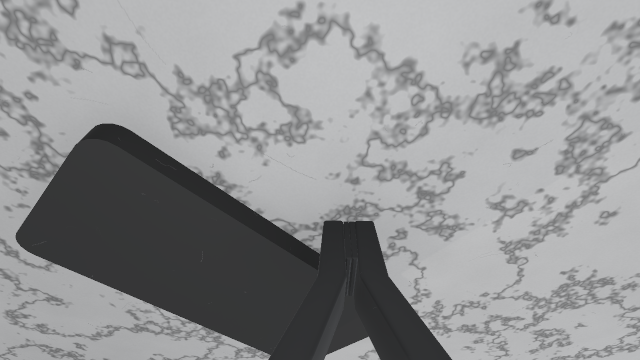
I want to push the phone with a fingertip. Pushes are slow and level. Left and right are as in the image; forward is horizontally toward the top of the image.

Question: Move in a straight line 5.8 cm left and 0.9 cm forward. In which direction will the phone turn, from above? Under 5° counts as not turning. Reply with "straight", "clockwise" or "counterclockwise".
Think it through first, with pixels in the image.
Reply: The push goes from (347, 240) to (192, 224).
In the image, it goes mostly left.
The center of mass is at (231, 279).
The push's line passes above the center of mass.
Pushing left, above the center of mass, turns it counterclockwise.
Answer: counterclockwise
